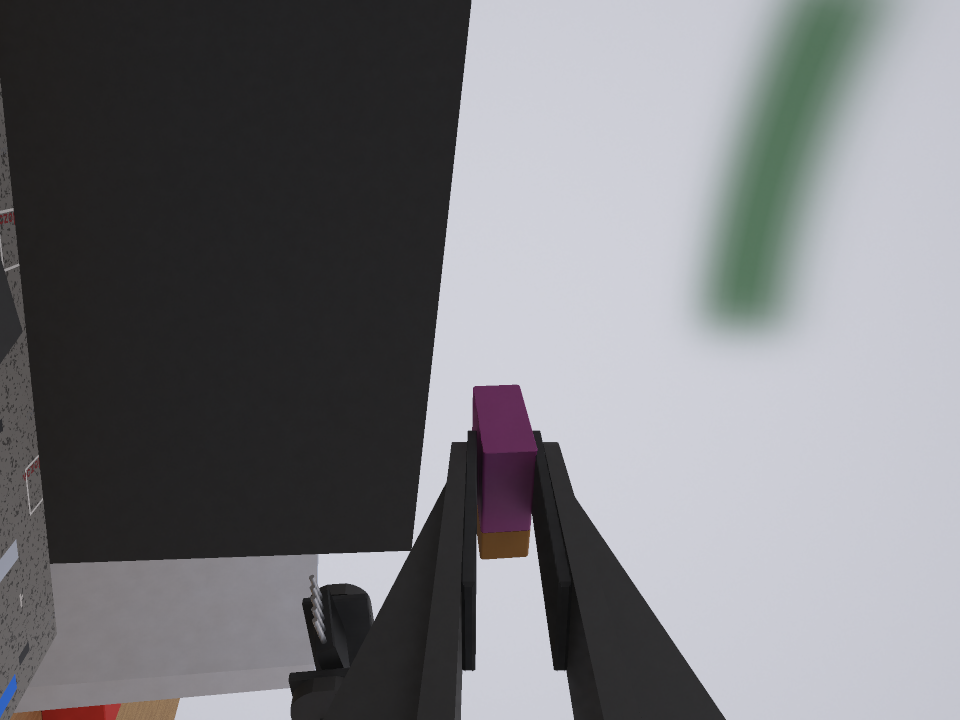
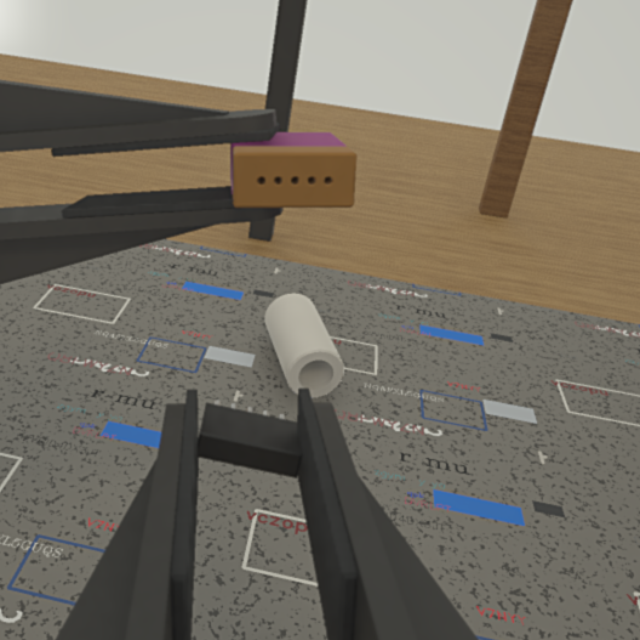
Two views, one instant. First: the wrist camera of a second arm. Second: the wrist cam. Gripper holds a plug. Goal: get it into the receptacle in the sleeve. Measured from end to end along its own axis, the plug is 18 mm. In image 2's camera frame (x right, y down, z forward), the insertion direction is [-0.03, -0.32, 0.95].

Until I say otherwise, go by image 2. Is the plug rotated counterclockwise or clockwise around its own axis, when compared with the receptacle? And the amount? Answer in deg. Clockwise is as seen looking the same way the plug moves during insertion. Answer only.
11.9° clockwise

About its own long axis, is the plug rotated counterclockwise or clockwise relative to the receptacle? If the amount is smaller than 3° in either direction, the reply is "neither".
clockwise

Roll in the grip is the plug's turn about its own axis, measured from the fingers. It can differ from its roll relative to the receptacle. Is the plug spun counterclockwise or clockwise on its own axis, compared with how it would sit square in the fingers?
clockwise

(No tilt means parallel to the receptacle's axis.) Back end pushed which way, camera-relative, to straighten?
Away from the camera.

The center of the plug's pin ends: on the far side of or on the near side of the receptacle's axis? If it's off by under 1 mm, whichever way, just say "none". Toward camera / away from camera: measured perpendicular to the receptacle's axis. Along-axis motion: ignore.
far side
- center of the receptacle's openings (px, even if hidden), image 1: [497, 519]
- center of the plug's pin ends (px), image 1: [313, 597]
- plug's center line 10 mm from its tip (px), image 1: [328, 634]
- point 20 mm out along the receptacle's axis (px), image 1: [494, 590]
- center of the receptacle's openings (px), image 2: [295, 180]
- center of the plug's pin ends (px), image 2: [249, 409]
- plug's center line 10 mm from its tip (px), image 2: [248, 433]
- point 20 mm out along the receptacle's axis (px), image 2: [312, 211]
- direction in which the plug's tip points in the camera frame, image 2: [0.03, -0.16, 0.99]
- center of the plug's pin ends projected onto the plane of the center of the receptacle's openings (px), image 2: [246, 383]
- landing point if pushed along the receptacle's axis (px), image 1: [306, 562]
